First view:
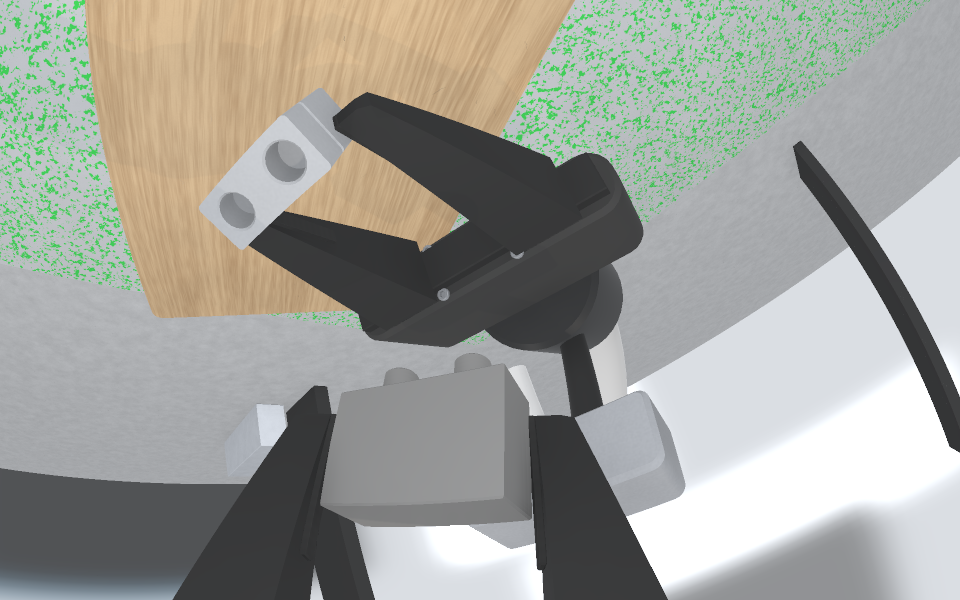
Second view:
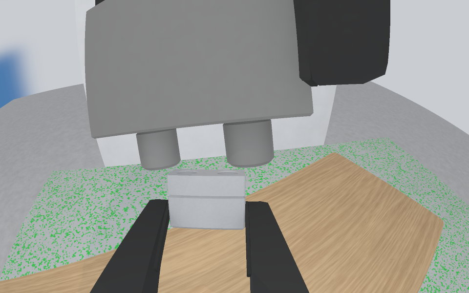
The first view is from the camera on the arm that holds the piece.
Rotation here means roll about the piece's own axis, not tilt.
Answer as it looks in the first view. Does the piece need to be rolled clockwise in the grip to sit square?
yes
